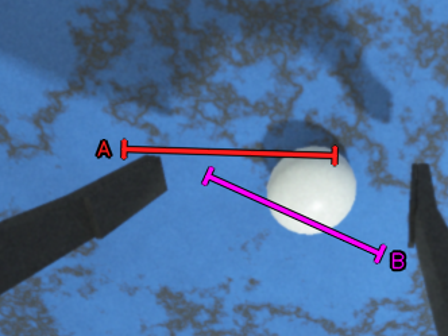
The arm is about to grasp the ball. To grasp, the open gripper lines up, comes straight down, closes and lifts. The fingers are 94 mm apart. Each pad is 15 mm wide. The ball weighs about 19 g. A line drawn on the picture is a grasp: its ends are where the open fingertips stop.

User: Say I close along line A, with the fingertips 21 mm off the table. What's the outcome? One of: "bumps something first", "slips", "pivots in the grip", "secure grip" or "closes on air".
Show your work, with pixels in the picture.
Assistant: Open fingertips: [124, 149] and [334, 155]
Way in: a finger hits the ball at [330, 180].
Answer: bumps something first
